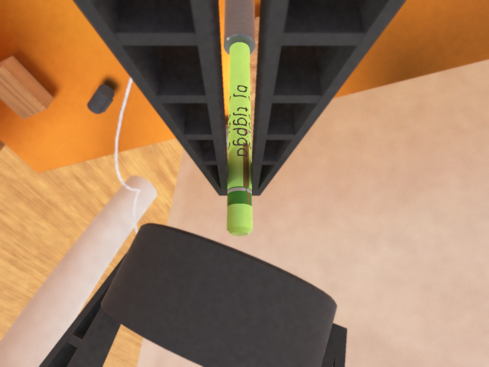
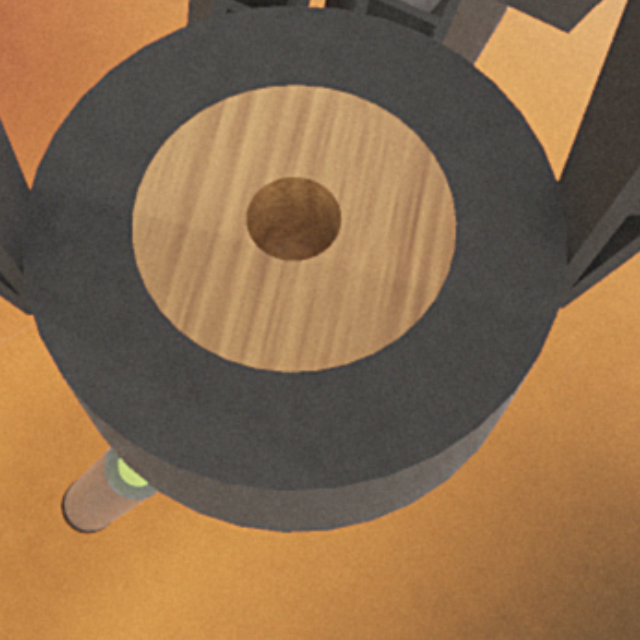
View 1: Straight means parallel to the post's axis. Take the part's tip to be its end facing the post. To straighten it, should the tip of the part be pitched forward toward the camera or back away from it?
The tip should be pitched back away from the camera.
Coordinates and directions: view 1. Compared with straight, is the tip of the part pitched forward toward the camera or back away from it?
The tip is pitched forward toward the camera.
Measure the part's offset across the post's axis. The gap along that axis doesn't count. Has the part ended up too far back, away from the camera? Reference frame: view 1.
No
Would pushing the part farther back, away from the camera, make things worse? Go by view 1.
No
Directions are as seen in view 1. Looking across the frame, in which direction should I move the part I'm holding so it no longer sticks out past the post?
To the right.
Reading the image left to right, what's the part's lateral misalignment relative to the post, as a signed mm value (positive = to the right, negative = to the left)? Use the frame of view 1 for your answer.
-0.9 mm
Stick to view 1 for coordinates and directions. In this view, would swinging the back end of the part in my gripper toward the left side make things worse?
Yes
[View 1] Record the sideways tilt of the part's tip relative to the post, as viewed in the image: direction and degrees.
Right, 21°
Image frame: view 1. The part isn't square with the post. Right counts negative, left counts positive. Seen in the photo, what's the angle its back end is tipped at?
21°
